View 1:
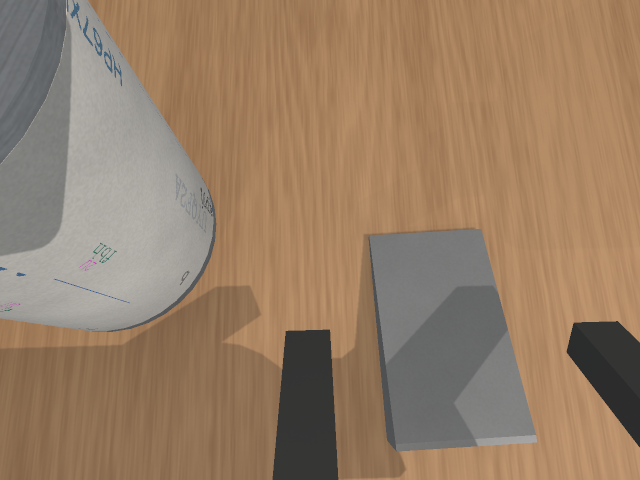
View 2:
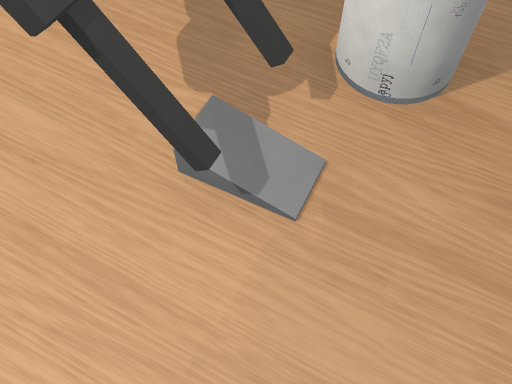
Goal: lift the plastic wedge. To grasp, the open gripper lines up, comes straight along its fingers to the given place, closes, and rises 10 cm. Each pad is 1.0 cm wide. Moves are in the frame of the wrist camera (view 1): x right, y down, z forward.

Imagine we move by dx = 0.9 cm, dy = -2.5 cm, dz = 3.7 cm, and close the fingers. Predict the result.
The fingers miss it, and close on air.

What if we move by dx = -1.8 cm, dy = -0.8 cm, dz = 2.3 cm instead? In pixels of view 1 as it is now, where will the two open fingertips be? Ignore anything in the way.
[270, 300] and [471, 294]

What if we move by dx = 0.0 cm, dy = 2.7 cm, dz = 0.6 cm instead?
[329, 436] and [557, 429]

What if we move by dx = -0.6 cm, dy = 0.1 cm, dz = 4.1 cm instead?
[310, 321] and [489, 316]

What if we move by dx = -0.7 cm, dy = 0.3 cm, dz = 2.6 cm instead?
[307, 335] and [504, 329]
